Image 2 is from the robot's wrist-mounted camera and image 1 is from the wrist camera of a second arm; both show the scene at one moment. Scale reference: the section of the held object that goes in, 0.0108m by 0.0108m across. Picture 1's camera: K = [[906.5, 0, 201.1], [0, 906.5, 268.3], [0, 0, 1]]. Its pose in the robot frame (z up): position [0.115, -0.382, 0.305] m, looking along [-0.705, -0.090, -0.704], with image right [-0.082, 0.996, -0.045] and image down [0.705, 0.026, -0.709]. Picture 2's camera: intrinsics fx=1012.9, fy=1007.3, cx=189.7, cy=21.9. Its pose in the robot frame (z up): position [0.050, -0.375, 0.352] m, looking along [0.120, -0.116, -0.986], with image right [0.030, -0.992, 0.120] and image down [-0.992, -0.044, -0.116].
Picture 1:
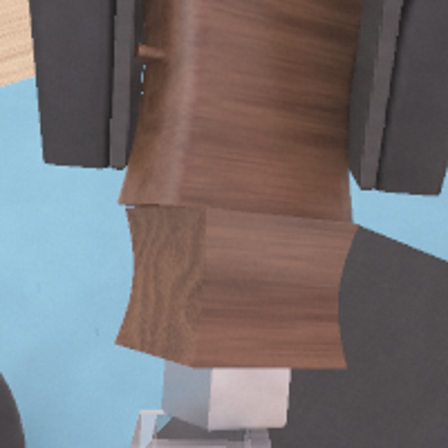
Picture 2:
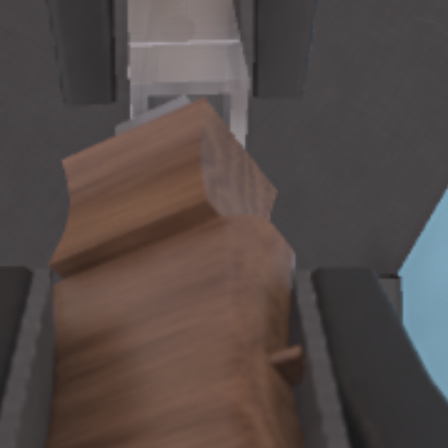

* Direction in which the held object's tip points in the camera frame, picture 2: [-0.01, -0.60, 0.80]
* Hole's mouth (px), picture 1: (201, 426)
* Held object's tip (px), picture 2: (171, 134)
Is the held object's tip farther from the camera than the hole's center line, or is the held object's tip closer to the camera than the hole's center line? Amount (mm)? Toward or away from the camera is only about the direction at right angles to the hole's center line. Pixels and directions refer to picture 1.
Farther, 0.4 mm
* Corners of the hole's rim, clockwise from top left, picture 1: (157, 414), (246, 415), (250, 441), (151, 439)
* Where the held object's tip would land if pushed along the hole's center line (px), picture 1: (222, 426)
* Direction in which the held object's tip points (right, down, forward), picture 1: [-0.08, 1.00, 0.02]
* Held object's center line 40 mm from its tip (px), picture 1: (249, 84)
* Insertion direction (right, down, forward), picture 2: [-0.07, -0.54, 0.84]
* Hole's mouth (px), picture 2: (189, 127)
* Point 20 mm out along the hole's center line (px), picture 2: (201, 233)
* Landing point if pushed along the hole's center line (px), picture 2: (171, 130)
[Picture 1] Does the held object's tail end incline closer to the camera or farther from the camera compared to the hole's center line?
Farther
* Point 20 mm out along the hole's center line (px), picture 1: (204, 259)
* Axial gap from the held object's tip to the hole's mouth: 0.8 mm
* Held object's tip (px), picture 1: (222, 420)
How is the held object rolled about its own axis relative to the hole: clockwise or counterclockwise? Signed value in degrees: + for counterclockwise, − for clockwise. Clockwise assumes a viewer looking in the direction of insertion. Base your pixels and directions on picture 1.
31
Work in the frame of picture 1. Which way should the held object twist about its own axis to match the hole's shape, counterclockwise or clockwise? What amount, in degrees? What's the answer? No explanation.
Clockwise, 31°
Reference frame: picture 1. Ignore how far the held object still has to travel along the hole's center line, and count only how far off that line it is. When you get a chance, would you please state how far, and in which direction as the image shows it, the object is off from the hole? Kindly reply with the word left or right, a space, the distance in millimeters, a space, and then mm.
right 2.4 mm
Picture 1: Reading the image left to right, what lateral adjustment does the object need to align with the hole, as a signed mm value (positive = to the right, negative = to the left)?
-2.4 mm
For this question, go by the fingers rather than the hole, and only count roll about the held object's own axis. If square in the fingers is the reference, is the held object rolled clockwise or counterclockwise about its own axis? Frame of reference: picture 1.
Counterclockwise
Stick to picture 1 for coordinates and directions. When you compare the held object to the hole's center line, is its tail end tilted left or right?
Right
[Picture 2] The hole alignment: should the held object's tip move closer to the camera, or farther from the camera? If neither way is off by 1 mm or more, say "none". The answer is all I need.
none
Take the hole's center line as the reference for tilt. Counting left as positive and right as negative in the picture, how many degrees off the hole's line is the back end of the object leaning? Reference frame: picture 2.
4°
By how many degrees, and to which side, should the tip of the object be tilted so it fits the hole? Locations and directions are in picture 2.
4° to the left
